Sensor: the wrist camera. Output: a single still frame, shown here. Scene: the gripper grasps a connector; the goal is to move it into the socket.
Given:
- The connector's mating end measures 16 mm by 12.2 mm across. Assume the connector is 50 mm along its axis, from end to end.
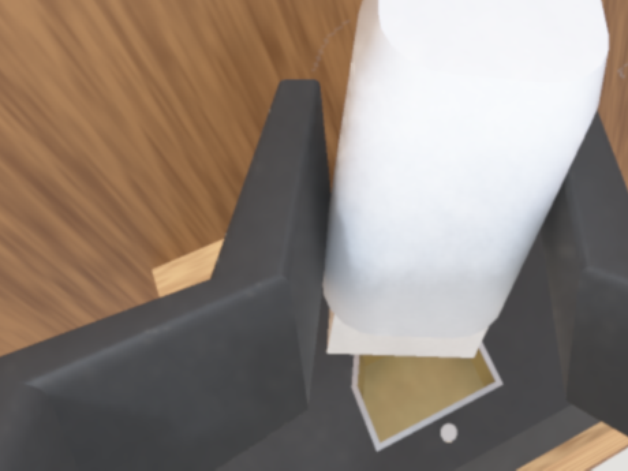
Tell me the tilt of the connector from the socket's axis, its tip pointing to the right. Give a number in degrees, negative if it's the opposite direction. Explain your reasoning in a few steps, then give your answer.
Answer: Tip at (401, 302)
30 mm back along its center line: (447, 152)
If it were straight, that would be at (389, 174)
The difference has a component of 59.6 px to the right
At about 11.26 px/mm, that's 59.6 / 11.26 = 5.3 mm
Its rear end leans asin(5.3 / 30) = 10° that way, so its tip points to the left
So: -10

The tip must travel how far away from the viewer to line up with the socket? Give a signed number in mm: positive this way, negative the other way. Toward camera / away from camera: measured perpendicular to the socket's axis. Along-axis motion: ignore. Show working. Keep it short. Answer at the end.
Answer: Tip at (401, 302), socket at (418, 366)
Gap along the axis ≈ 21.3 mm
Pushed straight in, it lands at (407, 363)
Its miss has a component of 4.2 px away from the viewer
Scale that way ≈ 7.86 px/mm
Offset = 4.2 / 7.86 = 0.5 mm
So: -0.5

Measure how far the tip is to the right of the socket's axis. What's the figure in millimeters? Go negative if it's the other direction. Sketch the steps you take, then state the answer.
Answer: Tip at (401, 302), socket at (418, 366)
Gap along the axis ≈ 21.3 mm
Pushed straight in, it lands at (407, 363)
Its miss has a component of 11.3 px to the left
Scale that way ≈ 7.62 px/mm
Offset = 11.3 / 7.62 = 1.5 mm
So: -1.5

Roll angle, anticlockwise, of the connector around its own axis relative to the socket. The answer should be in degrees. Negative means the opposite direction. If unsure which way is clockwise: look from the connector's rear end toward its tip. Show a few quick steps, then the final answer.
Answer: Across its tip, its midline runs from (330, 299) to (470, 305)
Matched to the socket, that would run from (335, 329) to (463, 278)
So it's rolled about 25° clockwise
So: -25

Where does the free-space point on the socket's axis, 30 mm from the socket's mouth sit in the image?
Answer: (412, 275)

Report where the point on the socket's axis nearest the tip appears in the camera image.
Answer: (414, 305)
